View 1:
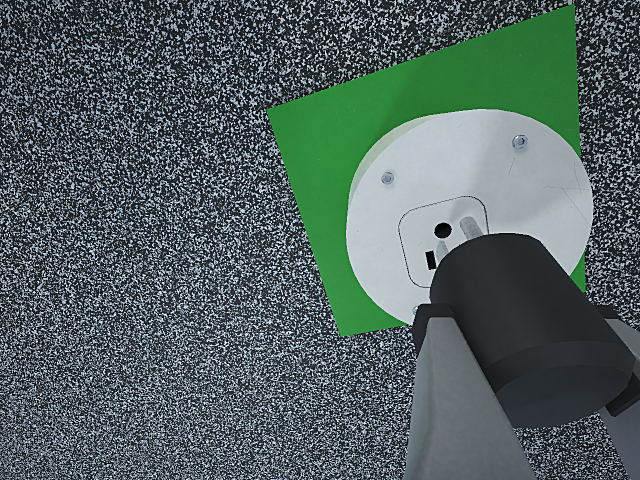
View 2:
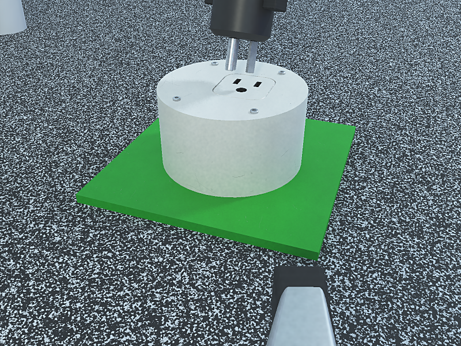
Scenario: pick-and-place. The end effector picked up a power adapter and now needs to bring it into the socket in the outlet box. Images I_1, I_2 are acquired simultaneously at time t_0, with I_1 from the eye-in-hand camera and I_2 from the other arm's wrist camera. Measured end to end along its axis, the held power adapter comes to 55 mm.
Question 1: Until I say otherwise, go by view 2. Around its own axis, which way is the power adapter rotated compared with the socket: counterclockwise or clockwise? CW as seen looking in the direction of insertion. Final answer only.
Clockwise

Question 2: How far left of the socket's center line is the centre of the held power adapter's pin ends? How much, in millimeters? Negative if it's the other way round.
5.5

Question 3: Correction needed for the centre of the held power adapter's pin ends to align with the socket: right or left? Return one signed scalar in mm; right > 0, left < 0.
5.5

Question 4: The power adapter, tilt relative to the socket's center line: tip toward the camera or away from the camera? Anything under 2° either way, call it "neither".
Toward

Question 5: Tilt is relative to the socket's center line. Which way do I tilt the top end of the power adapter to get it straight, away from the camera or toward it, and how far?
Toward the camera, 19 degrees

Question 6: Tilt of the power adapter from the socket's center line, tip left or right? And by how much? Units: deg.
Left, 7°

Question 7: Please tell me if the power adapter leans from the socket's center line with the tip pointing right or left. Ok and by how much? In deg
Left, 7°

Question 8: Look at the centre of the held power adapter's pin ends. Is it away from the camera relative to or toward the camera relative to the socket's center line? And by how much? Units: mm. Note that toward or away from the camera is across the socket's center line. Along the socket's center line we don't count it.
Toward, 5.6 mm
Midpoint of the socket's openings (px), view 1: (445, 244)
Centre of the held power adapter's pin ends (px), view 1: (461, 235)
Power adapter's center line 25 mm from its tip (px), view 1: (491, 291)
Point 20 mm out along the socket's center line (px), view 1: (462, 266)
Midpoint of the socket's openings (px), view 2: (244, 86)
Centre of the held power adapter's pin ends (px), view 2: (235, 71)
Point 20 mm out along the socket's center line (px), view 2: (245, 52)
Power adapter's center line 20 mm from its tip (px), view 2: (240, 34)
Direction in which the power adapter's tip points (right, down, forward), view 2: [-0.13, 0.96, 0.25]
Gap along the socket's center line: 11.2 mm
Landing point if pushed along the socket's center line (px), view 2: (235, 89)
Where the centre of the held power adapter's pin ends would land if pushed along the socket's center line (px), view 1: (451, 225)

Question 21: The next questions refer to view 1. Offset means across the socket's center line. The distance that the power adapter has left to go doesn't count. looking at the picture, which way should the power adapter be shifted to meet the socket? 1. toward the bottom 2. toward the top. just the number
1

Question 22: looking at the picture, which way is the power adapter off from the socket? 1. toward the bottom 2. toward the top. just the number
2
